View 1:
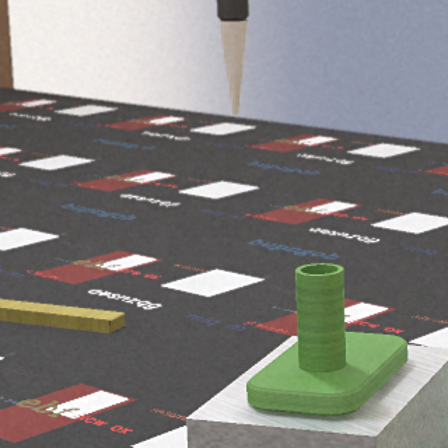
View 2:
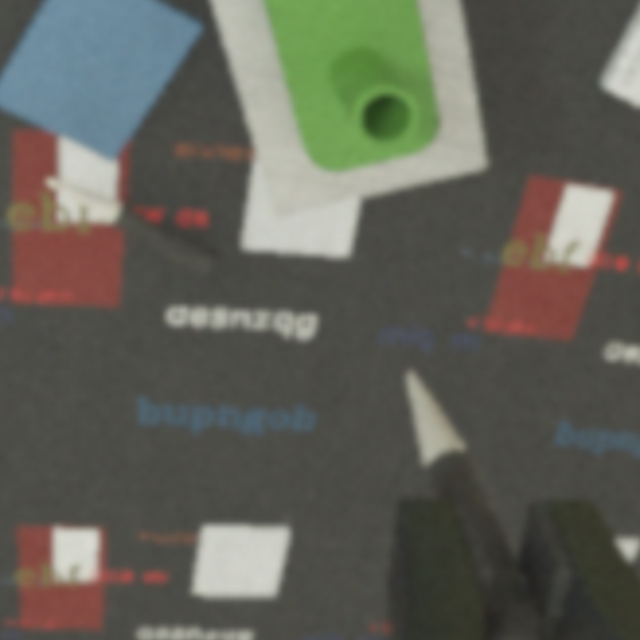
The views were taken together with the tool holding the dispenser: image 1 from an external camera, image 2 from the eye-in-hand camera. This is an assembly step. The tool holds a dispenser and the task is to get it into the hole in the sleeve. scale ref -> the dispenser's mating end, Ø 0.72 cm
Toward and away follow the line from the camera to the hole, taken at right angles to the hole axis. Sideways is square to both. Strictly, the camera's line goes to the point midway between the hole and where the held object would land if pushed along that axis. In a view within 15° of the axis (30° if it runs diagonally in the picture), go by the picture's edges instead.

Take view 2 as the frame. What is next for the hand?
Shift the dispenser 17 mm to the right and 24 mm nearer to the camera. Then push it straight in.
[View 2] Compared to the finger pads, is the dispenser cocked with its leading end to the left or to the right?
left
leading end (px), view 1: (235, 114)
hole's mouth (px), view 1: (319, 269)
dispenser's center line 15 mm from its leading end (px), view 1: (233, 55)
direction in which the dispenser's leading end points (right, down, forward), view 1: [0.00, 0.98, 0.22]
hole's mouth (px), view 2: (386, 117)
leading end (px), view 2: (410, 375)
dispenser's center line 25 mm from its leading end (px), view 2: (450, 470)
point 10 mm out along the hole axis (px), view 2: (397, 136)
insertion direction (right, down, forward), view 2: [-0.07, -0.71, 0.70]
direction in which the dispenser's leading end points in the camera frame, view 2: [-0.09, -0.70, 0.70]
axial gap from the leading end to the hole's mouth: 46 mm
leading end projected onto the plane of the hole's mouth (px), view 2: (359, 247)
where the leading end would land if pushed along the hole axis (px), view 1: (242, 293)
